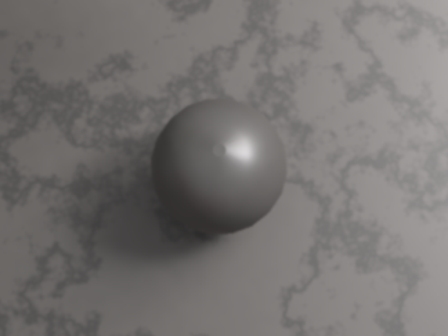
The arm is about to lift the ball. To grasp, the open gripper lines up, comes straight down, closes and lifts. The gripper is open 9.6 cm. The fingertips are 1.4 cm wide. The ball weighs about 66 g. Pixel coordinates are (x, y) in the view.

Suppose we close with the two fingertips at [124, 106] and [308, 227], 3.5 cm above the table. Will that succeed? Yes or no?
Yes
